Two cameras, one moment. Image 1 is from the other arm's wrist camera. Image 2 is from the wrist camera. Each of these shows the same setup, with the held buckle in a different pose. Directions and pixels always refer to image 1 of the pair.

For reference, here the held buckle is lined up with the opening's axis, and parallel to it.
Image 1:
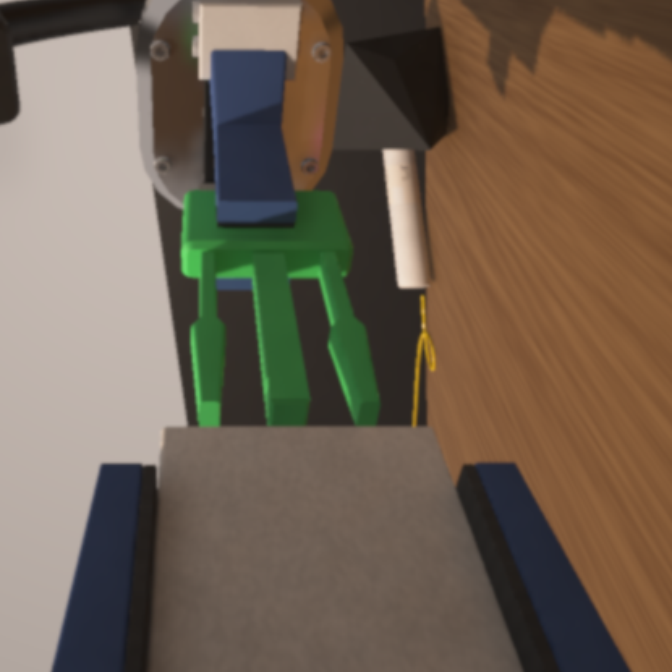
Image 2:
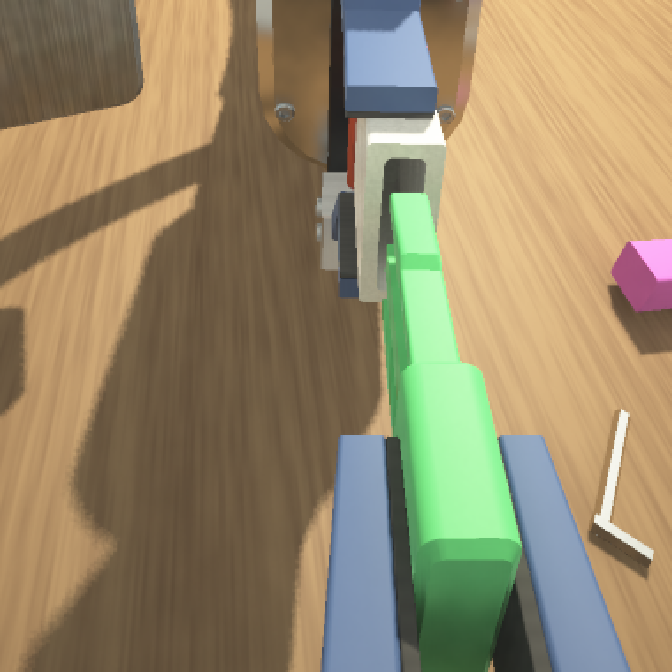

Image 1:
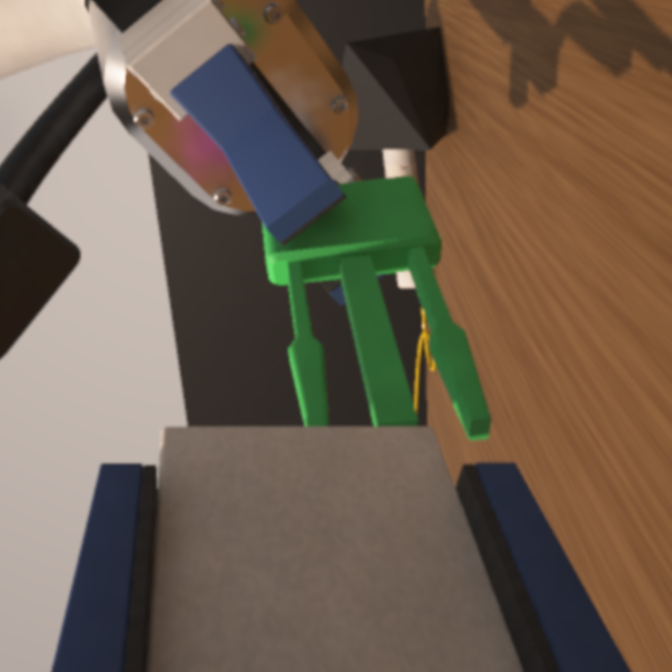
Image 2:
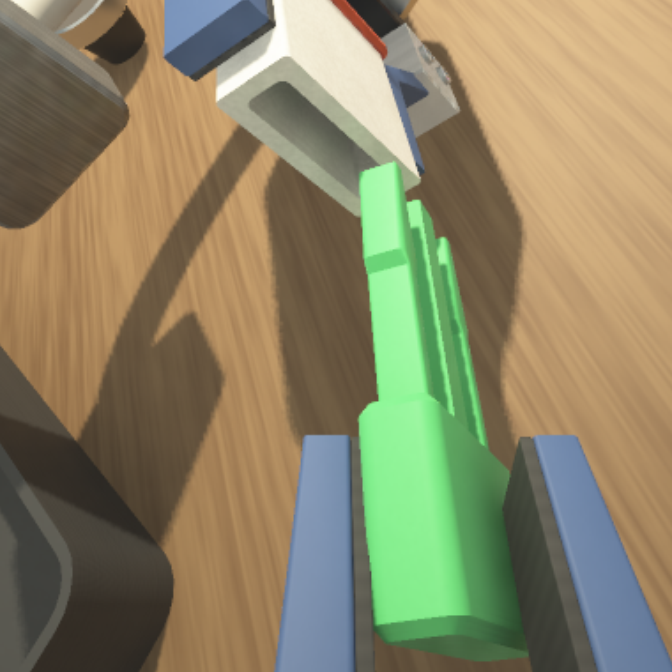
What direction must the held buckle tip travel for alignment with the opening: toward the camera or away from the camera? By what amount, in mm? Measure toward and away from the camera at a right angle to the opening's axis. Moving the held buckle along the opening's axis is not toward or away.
Toward, 6.5 mm
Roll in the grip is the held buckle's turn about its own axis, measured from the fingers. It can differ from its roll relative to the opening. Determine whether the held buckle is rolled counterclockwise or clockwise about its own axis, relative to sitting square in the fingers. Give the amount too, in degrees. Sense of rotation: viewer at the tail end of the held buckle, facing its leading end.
Counterclockwise, 26°
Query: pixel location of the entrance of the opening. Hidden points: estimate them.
(294, 457)
